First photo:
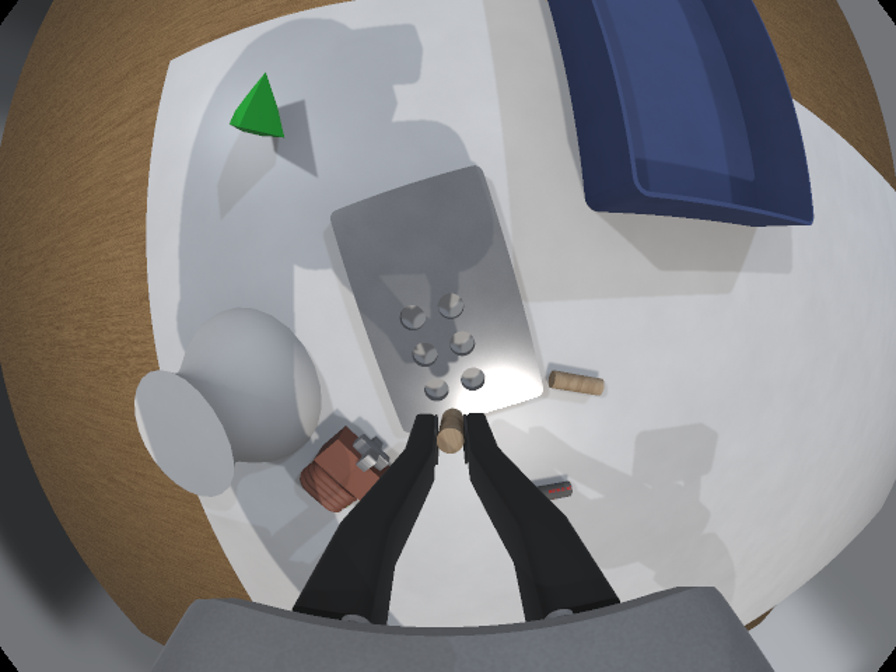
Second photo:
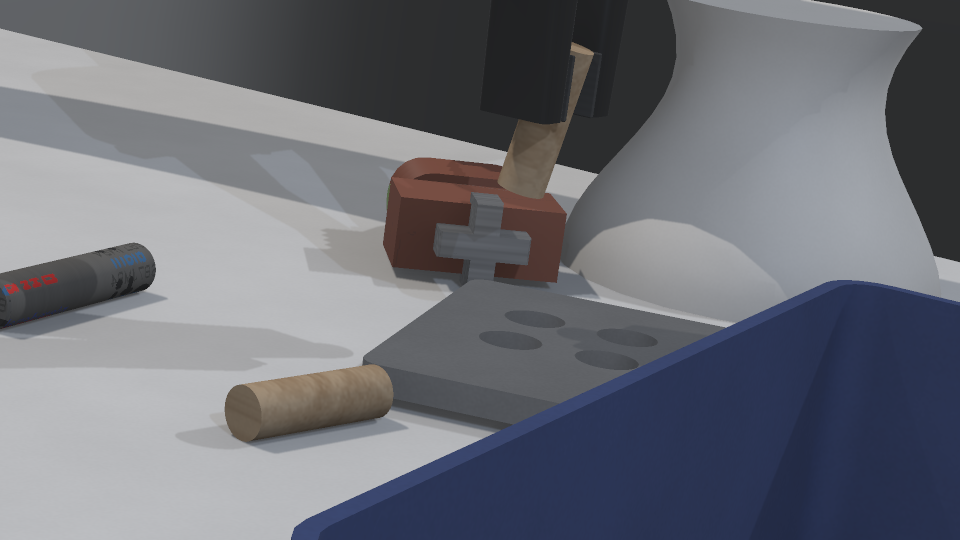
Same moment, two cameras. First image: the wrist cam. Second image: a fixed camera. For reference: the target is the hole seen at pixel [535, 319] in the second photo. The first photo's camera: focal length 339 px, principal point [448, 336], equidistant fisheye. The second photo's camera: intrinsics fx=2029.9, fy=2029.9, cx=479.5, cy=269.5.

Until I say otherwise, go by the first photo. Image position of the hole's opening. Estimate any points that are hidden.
[436, 389]
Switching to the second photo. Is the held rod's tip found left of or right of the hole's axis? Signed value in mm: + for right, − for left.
-8
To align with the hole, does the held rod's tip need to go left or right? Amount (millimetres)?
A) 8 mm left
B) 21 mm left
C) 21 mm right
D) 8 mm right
D
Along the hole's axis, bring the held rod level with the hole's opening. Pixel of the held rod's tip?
[501, 320]
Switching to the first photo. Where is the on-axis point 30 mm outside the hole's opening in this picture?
[435, 411]
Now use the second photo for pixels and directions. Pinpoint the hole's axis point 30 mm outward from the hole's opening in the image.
[553, 194]
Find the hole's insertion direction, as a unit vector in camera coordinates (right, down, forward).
[-0.13, 0.96, 0.23]
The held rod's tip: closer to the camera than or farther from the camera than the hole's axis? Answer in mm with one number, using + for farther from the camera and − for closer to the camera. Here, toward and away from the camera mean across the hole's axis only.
-6
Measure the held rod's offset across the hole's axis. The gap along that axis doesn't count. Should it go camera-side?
No.
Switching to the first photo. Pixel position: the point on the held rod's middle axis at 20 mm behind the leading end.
[451, 430]
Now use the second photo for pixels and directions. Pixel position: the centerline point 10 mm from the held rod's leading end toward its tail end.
[534, 148]
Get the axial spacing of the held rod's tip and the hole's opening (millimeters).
31
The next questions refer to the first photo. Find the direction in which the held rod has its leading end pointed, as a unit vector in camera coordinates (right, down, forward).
[0.04, -0.02, 1.00]
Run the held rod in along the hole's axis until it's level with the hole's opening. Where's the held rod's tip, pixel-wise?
[451, 395]
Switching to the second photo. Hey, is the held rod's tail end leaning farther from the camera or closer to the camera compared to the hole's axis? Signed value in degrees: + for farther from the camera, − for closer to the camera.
-3
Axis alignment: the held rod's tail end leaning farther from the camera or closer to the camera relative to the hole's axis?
closer
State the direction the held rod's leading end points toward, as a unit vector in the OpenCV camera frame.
[-0.31, 0.91, 0.28]
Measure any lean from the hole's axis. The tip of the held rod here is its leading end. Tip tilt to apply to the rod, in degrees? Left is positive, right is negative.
-11°
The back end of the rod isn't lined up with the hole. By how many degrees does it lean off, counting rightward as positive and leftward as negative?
+11°
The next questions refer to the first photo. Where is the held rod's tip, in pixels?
[452, 418]
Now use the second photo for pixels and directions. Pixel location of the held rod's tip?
[520, 189]
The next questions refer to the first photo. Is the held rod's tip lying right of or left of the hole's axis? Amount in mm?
9 mm right
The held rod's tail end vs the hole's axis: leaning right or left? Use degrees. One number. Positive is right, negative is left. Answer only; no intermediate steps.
-3
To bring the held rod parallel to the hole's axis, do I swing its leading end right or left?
left
